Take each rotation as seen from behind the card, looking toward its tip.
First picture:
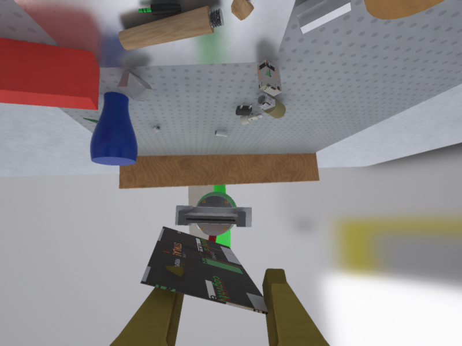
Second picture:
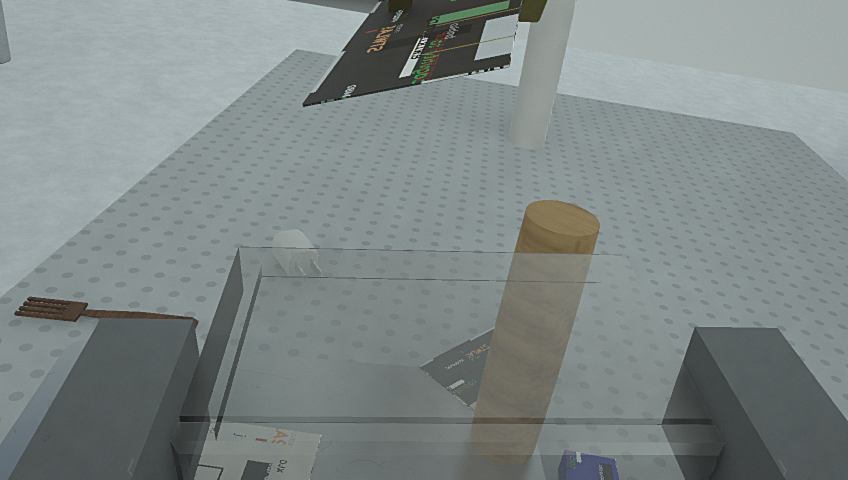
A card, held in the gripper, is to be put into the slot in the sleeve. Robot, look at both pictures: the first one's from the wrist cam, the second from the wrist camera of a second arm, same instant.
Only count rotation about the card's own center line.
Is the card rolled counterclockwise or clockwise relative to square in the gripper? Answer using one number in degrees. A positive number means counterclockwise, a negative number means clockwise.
-19
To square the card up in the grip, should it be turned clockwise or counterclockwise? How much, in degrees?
19 degrees counterclockwise
